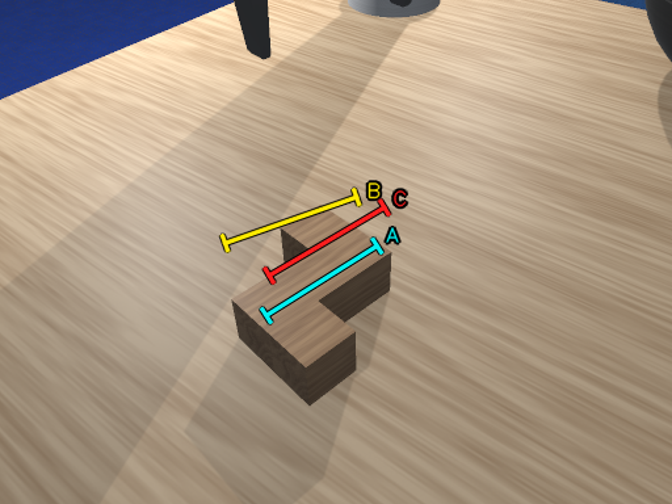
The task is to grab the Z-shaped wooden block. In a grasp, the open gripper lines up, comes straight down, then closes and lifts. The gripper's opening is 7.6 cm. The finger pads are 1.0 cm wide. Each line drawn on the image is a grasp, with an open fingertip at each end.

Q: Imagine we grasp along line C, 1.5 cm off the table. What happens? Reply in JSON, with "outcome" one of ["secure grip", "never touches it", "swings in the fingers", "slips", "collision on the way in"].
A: {"outcome": "secure grip"}
